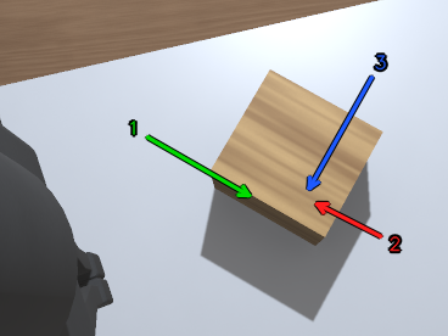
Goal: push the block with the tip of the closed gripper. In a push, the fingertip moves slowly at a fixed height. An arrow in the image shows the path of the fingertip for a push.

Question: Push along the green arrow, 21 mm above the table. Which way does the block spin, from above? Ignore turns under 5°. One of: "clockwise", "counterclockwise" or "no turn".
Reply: counterclockwise
